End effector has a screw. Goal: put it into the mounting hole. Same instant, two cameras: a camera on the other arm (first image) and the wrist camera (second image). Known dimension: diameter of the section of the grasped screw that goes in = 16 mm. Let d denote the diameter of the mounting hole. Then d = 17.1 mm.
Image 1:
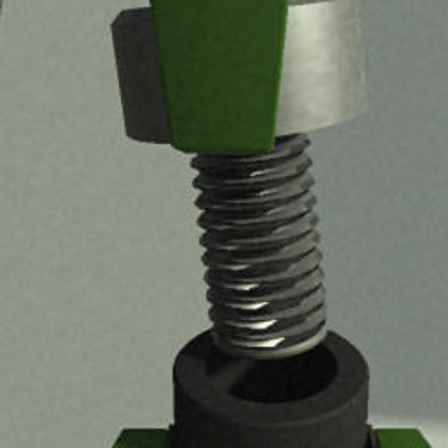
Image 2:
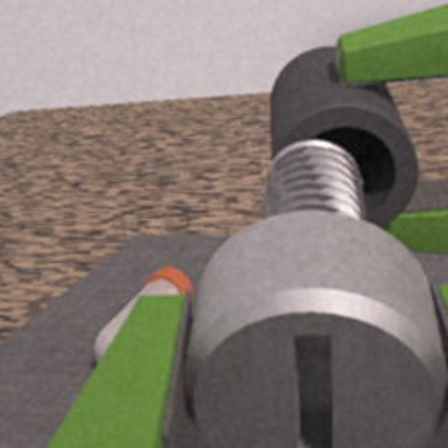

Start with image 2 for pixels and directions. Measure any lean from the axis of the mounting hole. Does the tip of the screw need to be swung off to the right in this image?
No.
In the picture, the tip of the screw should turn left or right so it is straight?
left
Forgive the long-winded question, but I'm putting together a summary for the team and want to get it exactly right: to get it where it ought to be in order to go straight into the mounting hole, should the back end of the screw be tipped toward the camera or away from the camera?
Toward
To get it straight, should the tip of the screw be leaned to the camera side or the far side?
Lean it 6° to the far side.
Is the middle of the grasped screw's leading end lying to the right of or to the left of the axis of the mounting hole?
left
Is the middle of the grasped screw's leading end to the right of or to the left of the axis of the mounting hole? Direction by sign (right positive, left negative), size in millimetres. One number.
-5.3
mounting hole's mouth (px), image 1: (270, 363)
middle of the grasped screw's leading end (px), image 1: (270, 334)
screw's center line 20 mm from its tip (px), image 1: (254, 189)
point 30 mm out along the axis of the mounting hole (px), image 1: (272, 134)
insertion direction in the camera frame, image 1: [0.00, 0.97, 0.24]
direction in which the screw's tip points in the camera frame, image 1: [0.11, 0.98, 0.17]
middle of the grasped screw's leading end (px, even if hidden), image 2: (313, 178)
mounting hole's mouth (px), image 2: (345, 173)
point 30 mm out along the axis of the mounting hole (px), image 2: (369, 281)
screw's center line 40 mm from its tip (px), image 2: (314, 375)
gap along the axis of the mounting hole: 1.1 mm
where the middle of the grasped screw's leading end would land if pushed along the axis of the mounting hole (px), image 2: (313, 175)
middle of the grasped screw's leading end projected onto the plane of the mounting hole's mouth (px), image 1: (270, 341)
